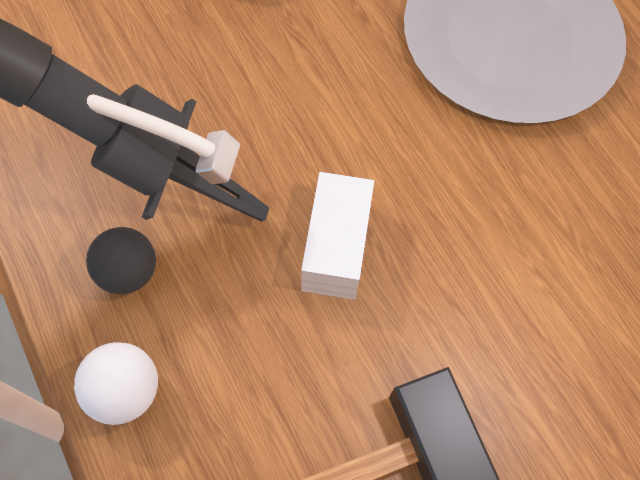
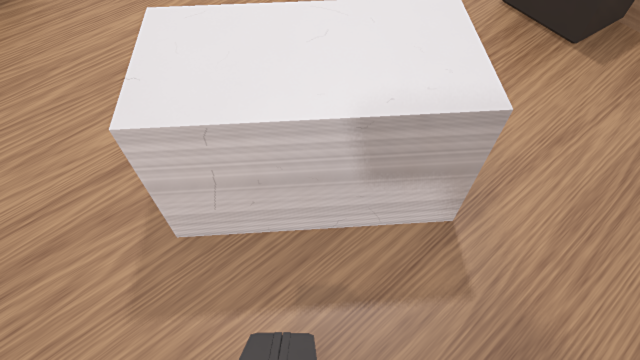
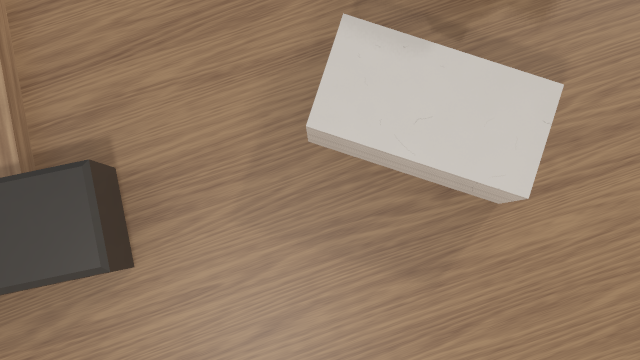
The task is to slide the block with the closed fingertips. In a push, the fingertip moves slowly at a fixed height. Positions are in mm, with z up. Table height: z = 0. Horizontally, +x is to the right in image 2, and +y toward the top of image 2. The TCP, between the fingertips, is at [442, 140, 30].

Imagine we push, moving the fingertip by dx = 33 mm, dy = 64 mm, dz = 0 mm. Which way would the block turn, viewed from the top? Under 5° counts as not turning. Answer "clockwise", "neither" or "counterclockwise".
counterclockwise

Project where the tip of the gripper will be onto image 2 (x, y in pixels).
[386, 148]

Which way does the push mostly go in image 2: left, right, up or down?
up

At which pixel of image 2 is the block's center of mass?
[311, 122]

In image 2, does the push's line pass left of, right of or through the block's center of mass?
Right of it

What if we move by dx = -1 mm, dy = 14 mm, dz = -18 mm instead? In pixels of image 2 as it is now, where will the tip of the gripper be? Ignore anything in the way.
[285, 308]

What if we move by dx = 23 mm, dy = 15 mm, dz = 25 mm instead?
[379, 244]

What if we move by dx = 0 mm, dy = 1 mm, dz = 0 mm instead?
[283, 335]
